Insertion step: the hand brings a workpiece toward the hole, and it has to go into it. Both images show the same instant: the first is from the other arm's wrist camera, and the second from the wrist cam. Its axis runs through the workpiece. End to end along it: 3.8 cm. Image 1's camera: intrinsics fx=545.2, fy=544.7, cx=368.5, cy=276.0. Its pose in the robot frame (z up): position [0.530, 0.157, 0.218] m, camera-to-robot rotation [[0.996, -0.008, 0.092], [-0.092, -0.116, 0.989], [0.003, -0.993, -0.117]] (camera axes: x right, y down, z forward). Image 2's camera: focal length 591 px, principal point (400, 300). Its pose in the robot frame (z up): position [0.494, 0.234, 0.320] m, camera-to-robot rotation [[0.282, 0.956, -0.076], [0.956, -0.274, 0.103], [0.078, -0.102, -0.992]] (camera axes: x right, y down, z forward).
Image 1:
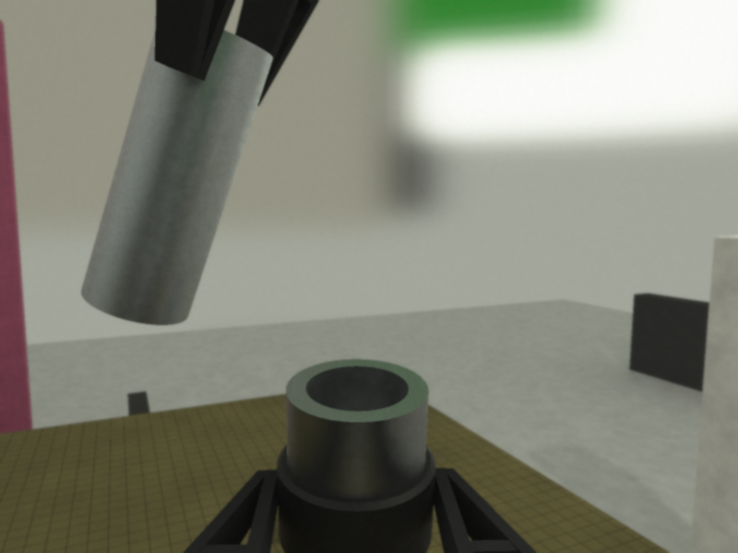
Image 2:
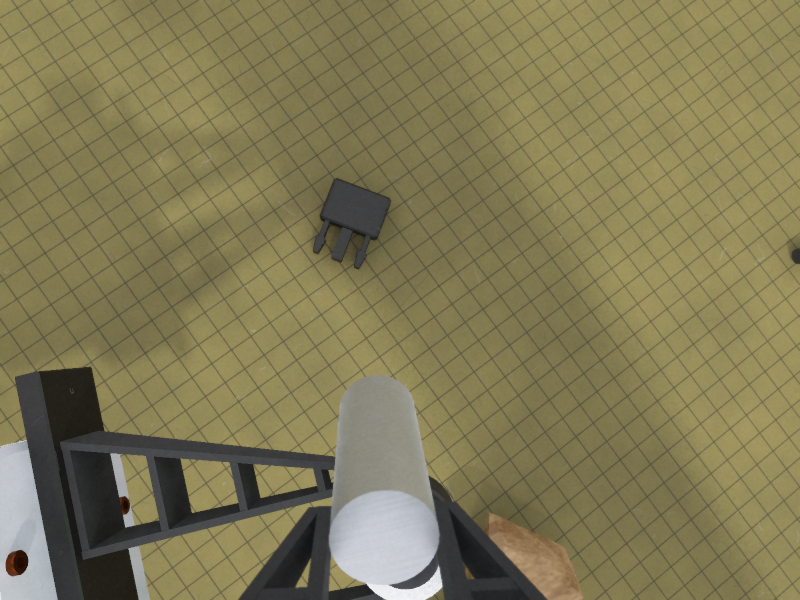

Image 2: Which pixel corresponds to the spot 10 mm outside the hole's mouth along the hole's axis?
(402, 571)

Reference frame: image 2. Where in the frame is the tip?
(377, 409)

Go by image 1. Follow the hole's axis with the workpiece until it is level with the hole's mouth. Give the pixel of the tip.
(144, 379)

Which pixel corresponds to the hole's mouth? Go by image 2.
(404, 552)

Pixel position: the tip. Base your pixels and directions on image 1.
(137, 302)

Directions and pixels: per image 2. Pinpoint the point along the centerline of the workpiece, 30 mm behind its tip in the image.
(382, 503)

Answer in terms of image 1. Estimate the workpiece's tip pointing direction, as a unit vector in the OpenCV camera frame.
[-0.36, 0.92, 0.19]

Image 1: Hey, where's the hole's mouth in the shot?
(357, 386)

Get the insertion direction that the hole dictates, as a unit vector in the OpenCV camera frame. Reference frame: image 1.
[-0.02, 0.97, 0.24]

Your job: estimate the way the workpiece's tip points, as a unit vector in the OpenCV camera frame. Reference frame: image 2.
[-0.06, -0.27, 0.96]

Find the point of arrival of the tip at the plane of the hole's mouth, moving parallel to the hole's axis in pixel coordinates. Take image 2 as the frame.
(381, 403)

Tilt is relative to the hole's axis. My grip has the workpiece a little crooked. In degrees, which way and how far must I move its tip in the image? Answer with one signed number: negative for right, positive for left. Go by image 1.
-20°

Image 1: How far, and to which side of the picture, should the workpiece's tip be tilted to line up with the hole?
20° to the right

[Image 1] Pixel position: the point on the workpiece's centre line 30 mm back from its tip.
(200, 94)

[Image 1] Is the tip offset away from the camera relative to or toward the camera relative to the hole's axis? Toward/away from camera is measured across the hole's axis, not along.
Away

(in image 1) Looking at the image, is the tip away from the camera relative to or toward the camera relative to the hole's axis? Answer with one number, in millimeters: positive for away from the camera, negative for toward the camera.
8.1

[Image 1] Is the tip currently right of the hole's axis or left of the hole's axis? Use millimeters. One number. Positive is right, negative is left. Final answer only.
-30.1

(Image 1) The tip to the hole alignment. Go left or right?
Right
